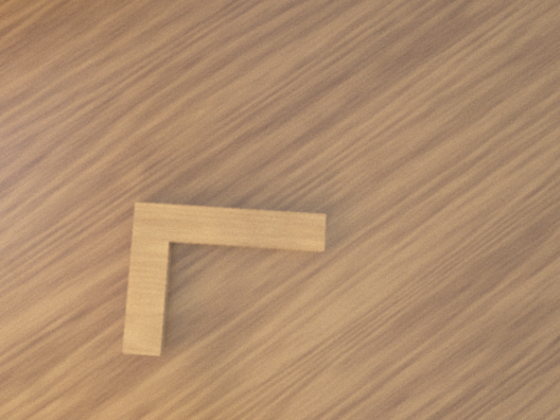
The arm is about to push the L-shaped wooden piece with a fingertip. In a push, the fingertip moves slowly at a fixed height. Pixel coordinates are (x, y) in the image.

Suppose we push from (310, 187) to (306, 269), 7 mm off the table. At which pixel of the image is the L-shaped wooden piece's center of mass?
(199, 252)

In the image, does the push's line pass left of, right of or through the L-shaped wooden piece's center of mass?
Right of it

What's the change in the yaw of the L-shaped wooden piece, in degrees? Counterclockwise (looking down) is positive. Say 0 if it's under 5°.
-26
